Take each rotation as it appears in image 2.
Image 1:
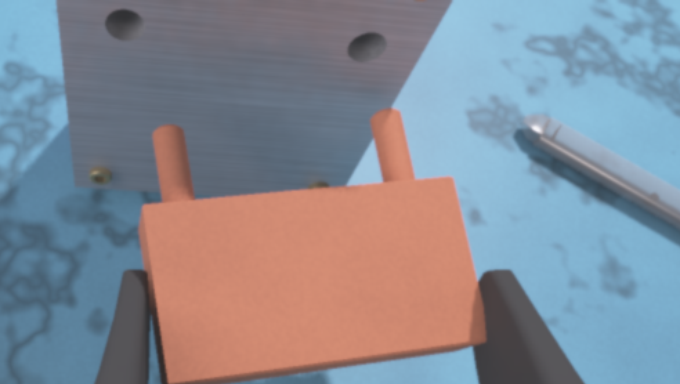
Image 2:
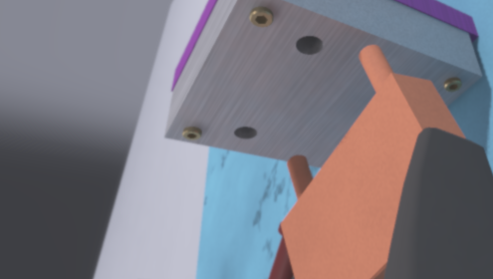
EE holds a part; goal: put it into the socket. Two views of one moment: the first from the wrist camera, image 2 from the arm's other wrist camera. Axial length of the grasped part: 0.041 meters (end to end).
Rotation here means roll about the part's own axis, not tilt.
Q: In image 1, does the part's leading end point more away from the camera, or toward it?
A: Away
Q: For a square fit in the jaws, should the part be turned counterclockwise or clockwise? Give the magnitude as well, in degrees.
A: 8.2° counterclockwise
